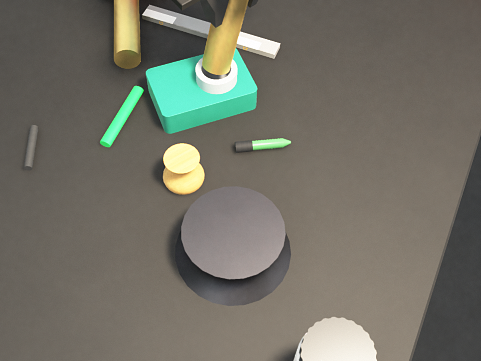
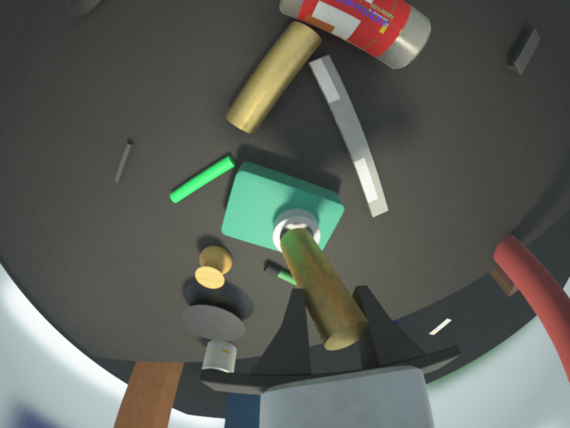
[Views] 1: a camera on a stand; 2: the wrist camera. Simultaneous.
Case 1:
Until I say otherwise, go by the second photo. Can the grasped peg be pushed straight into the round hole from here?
Not yet. Swing the grasped peg's tail end 15° left and 3° towards the camera, pivoting on its leading end. Shift the grasped peg 0.8 mm right and 0.5 mm towards the camera. Then slide it straight in.
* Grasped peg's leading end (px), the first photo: [216, 65]
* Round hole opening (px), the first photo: [216, 68]
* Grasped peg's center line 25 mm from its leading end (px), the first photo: [221, 41]
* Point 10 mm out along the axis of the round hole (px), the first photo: [216, 60]
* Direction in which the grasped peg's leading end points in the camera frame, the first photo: [-0.23, 0.66, 0.72]
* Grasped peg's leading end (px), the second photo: [295, 241]
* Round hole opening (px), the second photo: [296, 237]
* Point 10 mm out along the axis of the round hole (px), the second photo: [297, 245]
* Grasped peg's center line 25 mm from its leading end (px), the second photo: [307, 263]
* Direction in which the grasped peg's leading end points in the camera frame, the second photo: [-0.26, -0.47, 0.84]
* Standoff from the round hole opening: 4.6 mm
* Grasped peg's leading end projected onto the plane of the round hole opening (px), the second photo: [295, 238]
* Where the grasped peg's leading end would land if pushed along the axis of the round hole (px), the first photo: [216, 69]
